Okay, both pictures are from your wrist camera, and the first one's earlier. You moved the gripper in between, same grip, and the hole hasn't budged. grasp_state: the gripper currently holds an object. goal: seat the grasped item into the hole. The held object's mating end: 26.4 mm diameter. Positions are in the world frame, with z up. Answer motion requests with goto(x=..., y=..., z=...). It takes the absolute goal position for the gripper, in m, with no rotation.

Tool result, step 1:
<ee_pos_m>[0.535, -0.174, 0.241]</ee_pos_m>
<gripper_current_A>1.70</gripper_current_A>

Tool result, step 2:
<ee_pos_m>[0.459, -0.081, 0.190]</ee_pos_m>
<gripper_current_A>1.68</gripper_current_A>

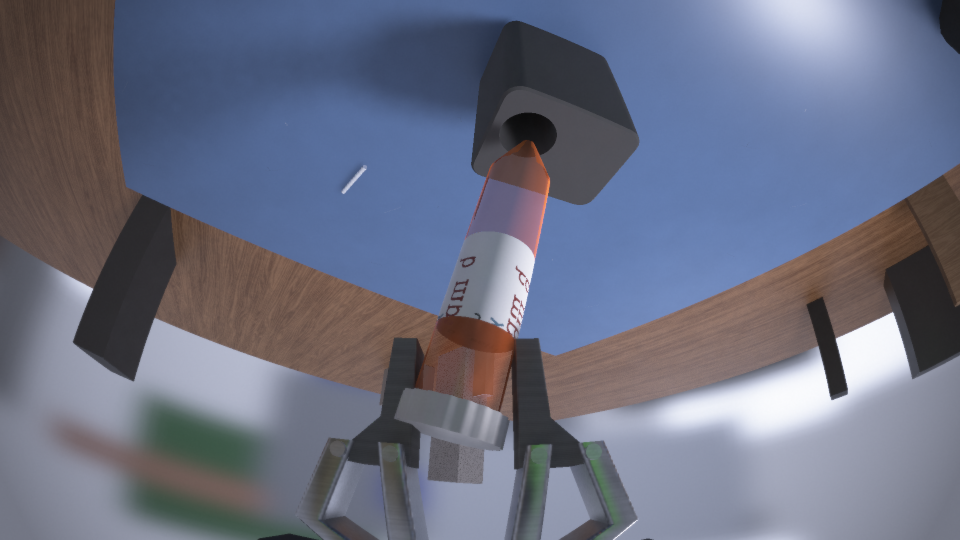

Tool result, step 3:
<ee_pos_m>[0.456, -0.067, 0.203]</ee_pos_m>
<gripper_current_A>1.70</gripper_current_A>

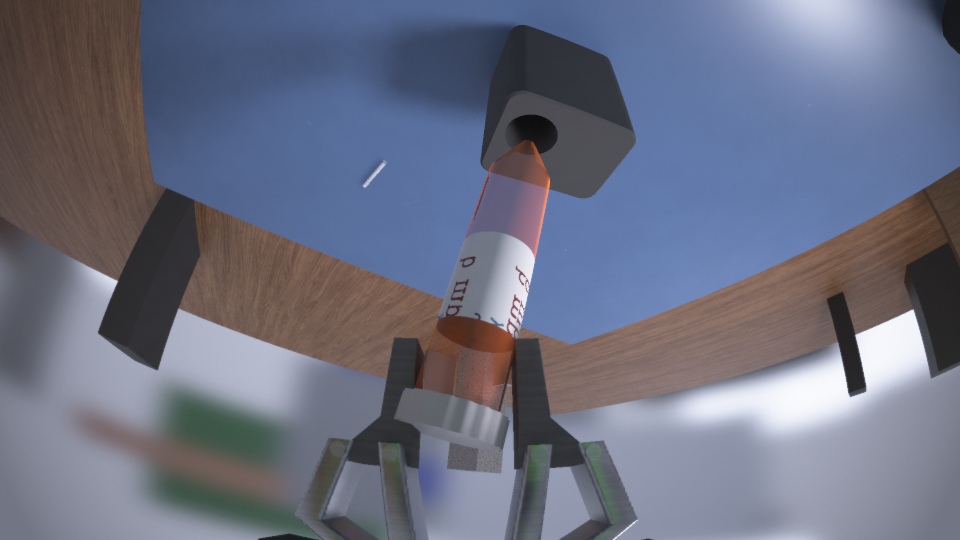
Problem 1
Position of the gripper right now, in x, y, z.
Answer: [0.456, -0.067, 0.203]

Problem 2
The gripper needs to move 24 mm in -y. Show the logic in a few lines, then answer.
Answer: Now at [0.456, -0.067, 0.203]
Move by [0.000, -0.024, 0.000]
x: 0.456 + 0.000 = 0.456
y: -0.067 - 0.024 = -0.091
z: 0.203 + 0.000 = 0.203
Final answer: goto(x=0.456, y=-0.091, z=0.203)
